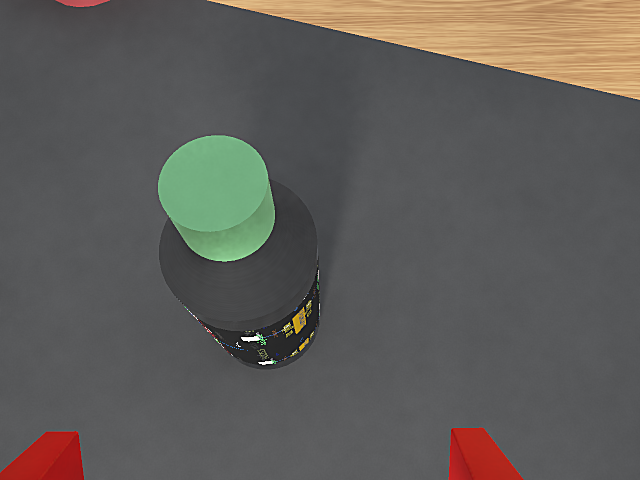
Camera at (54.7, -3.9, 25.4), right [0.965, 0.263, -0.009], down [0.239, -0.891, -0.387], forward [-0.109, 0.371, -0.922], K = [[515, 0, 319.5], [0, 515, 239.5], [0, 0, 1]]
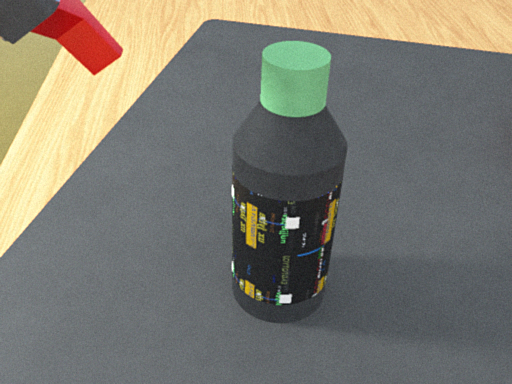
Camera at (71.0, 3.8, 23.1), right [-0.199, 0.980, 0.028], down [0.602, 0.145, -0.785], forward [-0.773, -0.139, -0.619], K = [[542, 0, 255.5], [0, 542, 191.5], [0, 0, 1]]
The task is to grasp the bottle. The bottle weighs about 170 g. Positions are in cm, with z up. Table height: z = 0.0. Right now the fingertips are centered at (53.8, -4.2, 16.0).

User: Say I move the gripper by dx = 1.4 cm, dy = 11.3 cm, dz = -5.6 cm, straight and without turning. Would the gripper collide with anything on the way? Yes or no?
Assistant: Yes

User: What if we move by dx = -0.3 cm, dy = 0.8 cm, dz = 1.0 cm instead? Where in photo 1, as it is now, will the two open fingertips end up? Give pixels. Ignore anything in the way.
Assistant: (57, 403) and (453, 399)

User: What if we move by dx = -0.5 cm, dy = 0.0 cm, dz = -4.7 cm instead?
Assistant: (145, 453) and (389, 451)

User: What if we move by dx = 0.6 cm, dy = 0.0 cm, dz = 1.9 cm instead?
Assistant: (57, 473) and (523, 469)
